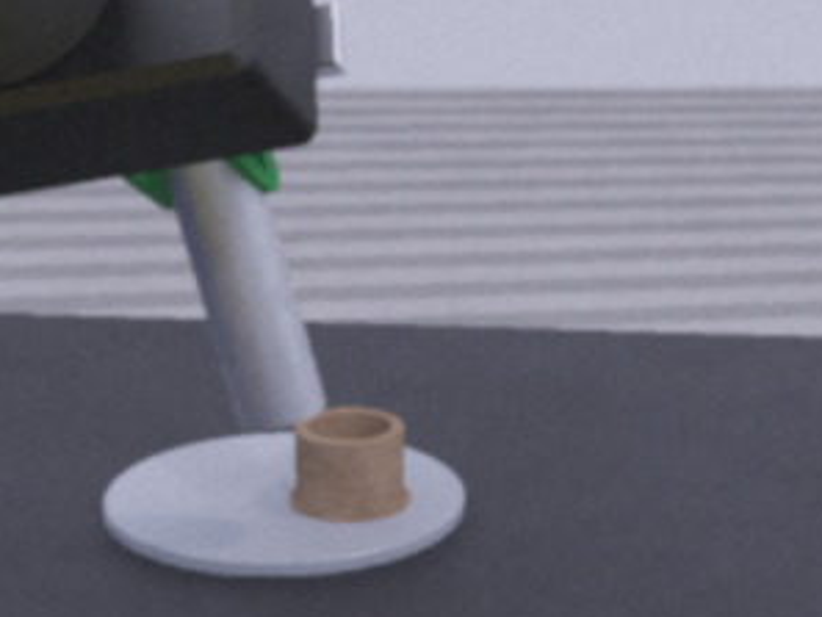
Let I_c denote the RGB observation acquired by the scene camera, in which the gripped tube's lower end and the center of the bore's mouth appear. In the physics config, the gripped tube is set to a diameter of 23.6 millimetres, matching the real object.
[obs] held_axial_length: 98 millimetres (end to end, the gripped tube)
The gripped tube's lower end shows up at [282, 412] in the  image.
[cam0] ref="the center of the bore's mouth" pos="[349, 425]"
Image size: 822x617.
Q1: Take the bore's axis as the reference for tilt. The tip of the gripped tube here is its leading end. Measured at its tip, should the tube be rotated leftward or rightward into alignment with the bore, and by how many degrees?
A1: Leftward, 14°
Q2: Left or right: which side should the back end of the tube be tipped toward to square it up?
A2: Right
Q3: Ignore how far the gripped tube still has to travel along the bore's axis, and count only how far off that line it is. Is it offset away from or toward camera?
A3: Toward
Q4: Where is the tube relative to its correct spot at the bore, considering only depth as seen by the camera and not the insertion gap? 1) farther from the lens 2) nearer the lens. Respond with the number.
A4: 2
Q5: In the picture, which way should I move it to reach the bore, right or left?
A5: right
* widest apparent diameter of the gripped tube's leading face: 89 px
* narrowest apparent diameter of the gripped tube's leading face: 27 px
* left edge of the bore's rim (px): [305, 426]
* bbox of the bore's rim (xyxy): [306, 411, 391, 440]
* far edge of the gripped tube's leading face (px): [283, 399]
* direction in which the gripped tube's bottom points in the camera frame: [0.18, 0.91, 0.38]
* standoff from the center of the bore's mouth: 14.0 mm
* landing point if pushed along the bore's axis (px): [283, 461]
